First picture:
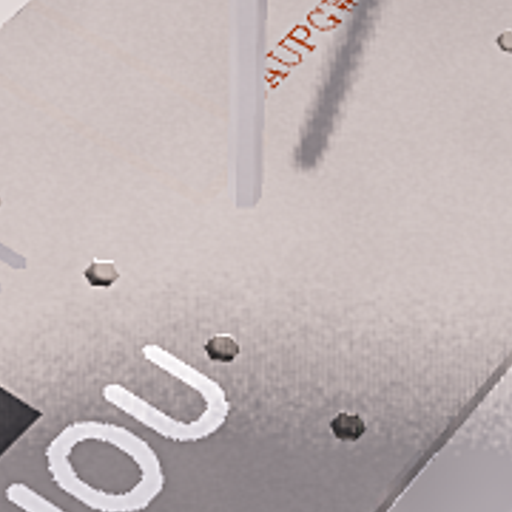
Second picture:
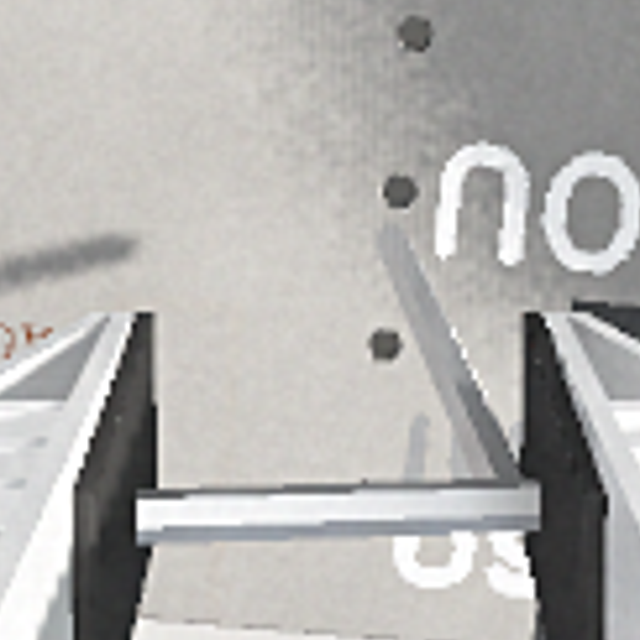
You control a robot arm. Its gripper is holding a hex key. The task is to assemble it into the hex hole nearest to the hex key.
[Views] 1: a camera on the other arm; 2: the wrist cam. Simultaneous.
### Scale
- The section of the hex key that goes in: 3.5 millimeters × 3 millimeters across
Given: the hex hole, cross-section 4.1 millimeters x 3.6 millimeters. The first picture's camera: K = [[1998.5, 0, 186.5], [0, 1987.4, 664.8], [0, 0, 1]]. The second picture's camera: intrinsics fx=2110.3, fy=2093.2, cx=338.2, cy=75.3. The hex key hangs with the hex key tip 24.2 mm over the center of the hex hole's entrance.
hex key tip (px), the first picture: (245, 197)
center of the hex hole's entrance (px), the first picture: (222, 348)
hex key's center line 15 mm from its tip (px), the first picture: (246, 100)
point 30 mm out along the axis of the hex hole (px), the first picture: (240, 166)
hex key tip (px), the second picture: (391, 241)
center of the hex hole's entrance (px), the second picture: (399, 191)
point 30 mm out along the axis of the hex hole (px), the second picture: (408, 257)
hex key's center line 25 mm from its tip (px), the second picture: (424, 313)
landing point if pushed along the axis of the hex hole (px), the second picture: (386, 190)
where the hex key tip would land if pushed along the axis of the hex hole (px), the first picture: (230, 340)
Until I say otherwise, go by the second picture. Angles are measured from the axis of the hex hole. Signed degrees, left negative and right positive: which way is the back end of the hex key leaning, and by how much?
+5°
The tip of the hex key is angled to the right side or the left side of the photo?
It is angled to the left side.
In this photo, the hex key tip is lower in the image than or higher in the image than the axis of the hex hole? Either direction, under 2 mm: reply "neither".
neither
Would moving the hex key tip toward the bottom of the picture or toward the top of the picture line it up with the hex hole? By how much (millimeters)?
0 mm
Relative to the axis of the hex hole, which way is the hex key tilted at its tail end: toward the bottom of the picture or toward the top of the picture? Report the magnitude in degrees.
1° down
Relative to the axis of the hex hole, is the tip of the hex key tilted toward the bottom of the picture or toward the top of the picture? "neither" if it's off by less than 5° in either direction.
neither
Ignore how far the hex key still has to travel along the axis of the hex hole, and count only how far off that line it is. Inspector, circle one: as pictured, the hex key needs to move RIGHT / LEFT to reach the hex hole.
Right
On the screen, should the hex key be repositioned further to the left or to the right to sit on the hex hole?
It should be repositioned further to the right.
